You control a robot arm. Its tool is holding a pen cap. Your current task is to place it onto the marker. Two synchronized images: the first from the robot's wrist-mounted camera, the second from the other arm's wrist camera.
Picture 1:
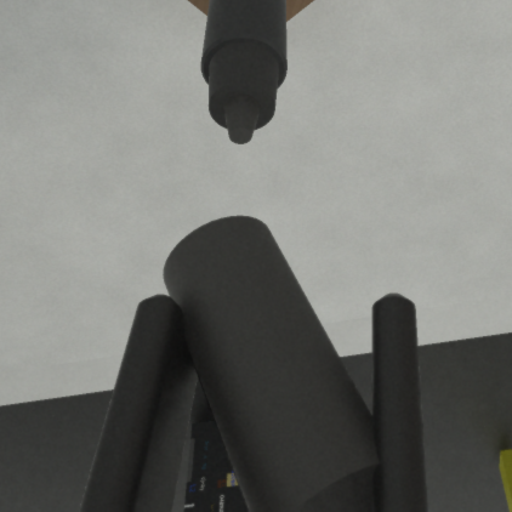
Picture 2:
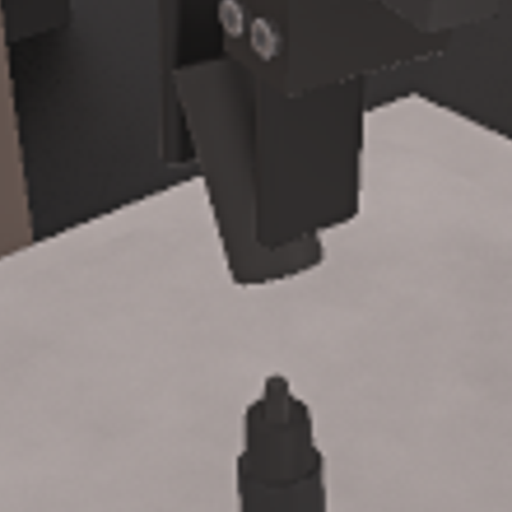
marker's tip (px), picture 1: (240, 136)
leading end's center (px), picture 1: (218, 256)
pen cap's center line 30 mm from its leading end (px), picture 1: (304, 443)
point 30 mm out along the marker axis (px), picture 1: (232, 284)
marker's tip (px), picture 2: (276, 381)
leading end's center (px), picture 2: (278, 269)
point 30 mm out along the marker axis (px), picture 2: (269, 239)
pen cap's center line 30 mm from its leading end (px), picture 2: (232, 103)
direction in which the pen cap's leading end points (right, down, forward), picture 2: [0.26, 0.87, 0.42]
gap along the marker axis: 24.9 mm
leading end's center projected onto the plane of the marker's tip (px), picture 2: (284, 386)
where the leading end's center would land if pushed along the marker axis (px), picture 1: (227, 138)

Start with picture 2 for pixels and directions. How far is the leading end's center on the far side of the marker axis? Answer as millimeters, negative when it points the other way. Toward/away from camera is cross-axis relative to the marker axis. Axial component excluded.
-1.7

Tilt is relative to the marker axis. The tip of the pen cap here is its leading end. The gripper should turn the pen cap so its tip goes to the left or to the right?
So the tip goes to the left.

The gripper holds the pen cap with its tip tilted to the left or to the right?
The tip is tilted to the right.

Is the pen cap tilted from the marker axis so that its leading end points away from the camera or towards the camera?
towards

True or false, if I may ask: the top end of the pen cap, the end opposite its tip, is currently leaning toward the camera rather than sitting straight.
False
